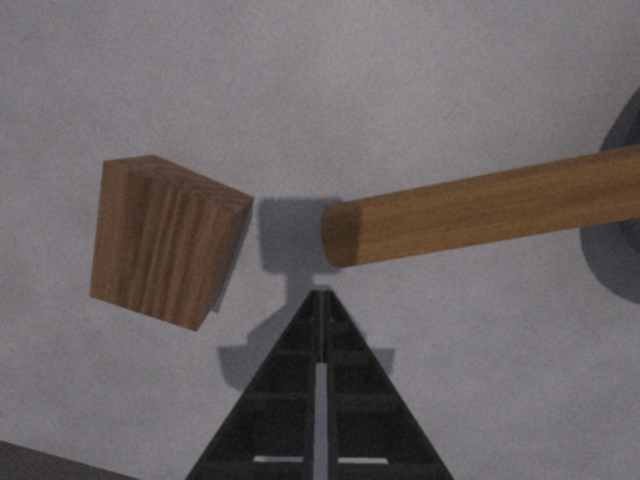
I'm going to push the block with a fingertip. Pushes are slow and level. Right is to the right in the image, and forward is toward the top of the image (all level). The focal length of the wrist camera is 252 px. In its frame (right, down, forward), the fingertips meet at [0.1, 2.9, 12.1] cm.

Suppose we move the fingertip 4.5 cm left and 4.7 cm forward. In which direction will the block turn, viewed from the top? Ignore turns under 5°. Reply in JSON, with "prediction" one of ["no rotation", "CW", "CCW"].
{"prediction": "CCW"}

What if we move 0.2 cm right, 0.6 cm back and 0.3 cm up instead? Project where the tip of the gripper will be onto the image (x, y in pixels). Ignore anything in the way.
[325, 315]

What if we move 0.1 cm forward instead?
[321, 299]
